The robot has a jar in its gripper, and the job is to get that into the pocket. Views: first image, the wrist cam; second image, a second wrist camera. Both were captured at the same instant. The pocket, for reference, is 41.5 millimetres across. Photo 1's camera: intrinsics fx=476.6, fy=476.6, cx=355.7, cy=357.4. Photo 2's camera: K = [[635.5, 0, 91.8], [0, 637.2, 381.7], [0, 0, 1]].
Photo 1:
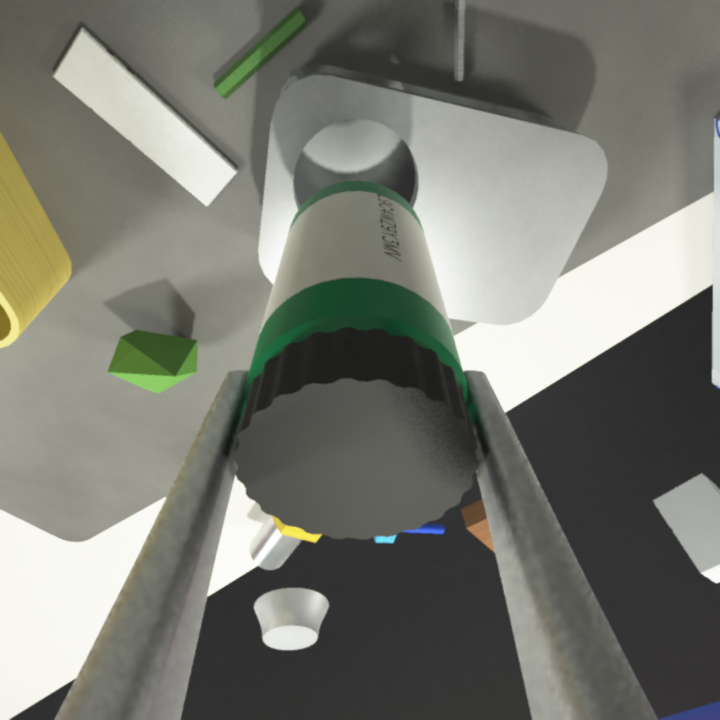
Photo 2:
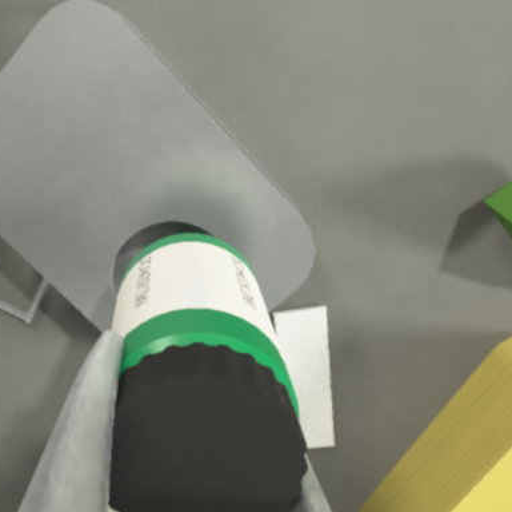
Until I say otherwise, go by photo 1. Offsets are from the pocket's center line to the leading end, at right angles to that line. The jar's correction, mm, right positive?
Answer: 3 mm

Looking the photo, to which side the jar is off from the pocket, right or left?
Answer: Left

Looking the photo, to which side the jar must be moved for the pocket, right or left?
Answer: Right

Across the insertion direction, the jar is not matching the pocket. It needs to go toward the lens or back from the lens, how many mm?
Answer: Toward the lens, 7 mm.

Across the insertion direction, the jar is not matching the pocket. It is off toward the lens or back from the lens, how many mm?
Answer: Back from the lens, 7 mm.

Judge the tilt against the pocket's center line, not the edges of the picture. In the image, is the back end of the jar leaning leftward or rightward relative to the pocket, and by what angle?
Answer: Leftward, 4°
